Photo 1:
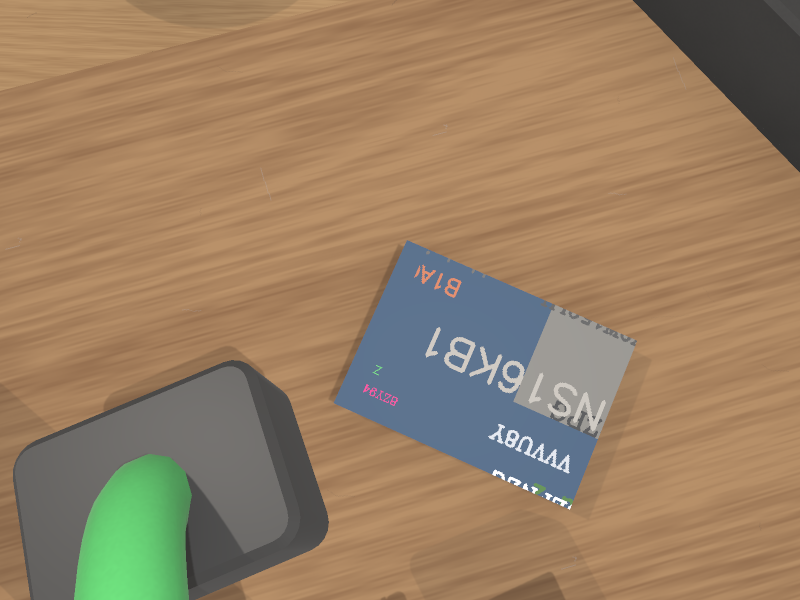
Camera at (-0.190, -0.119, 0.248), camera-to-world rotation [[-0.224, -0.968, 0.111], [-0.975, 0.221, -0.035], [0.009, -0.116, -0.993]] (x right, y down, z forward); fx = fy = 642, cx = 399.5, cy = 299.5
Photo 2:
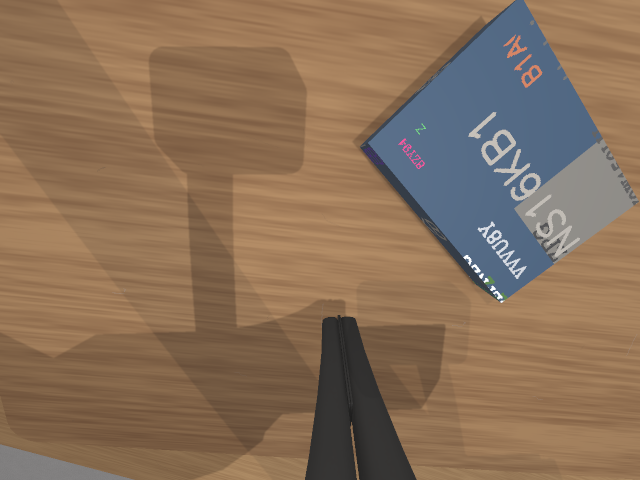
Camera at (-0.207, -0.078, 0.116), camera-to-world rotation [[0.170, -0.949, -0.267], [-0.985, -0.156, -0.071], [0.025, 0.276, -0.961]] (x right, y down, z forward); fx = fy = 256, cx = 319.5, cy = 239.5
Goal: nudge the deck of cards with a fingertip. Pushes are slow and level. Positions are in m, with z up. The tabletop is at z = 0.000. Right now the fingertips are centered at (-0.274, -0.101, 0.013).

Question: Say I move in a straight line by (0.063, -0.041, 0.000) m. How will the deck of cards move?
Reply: It slides along with almost no turn.
